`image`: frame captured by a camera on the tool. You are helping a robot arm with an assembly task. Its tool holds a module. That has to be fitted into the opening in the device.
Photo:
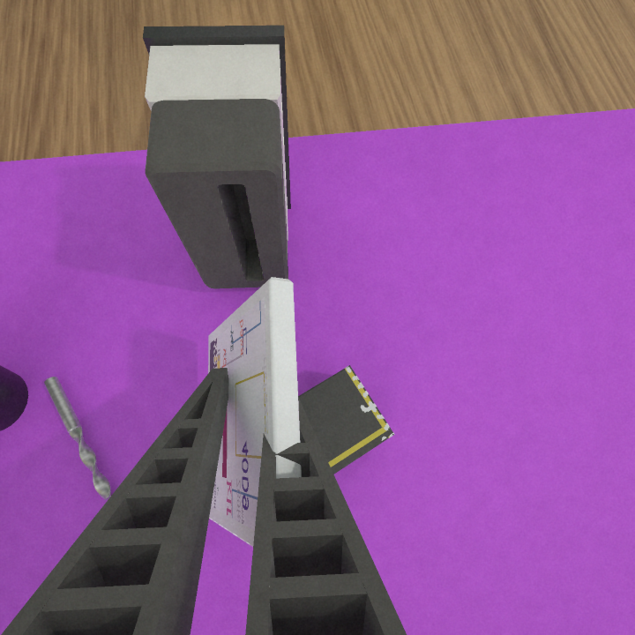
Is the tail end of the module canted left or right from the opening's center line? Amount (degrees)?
1 deg right

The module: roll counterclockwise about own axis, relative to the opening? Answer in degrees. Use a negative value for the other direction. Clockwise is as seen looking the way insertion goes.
-25

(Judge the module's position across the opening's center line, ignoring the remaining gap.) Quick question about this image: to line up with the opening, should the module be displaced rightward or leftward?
It should be displaced rightward.

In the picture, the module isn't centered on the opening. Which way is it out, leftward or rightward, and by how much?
Leftward, 1 mm

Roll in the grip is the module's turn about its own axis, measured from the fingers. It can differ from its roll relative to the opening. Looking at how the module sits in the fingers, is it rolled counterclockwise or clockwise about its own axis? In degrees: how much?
25 deg clockwise

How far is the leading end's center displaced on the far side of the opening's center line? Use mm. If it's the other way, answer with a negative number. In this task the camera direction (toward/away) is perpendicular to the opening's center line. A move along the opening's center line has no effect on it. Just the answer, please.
-4

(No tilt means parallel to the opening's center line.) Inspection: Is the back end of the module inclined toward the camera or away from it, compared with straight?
The back end is inclined 4° away from the camera.

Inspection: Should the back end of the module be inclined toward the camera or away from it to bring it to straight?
The back end should be inclined 4° toward the camera.
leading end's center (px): [242, 311]
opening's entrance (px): [245, 243]
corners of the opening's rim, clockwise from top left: [217, 185], [244, 184], [263, 280], [246, 281]
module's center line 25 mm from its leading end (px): [243, 384]
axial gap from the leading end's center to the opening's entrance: 29 mm
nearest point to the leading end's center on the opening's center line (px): [245, 315]
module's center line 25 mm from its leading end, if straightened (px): [242, 384]
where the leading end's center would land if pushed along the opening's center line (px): [243, 236]
